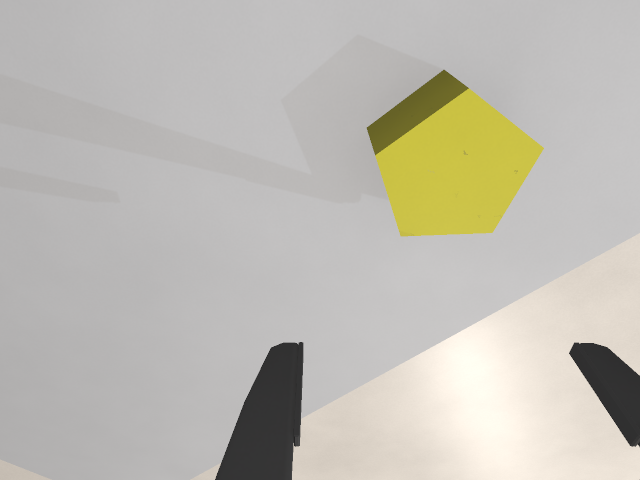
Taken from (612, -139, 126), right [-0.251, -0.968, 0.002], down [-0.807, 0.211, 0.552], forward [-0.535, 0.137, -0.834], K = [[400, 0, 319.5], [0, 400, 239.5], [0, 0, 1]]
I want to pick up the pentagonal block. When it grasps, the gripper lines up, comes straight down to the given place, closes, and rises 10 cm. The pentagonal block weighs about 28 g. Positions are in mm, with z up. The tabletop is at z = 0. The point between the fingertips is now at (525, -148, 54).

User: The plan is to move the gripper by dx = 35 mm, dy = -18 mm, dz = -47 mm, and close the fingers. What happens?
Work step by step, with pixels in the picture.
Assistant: Open fingertips: (334, 143) and (563, 144)
Their height above the table: 7 mm
Way in: clear.
The fingers overlap it by 17 mm from their tips.
Width at the pads: 43 mm
Once gripped, the pads press on it about 20° from head-on.
Weight: about 28 g
Center of mass: (444, 160), 4 mm horizontally from the middle of where it's gripped
The pads can hold that.
Answer: It's held firmly, and lifts cleanly.

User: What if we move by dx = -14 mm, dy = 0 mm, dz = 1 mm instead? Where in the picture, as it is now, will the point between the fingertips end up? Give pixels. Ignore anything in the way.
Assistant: (442, 382)

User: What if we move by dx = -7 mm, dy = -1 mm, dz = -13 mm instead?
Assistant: (430, 328)

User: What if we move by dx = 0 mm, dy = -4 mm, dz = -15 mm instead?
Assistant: (437, 305)

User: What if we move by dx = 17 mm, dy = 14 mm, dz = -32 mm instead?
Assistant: (362, 239)
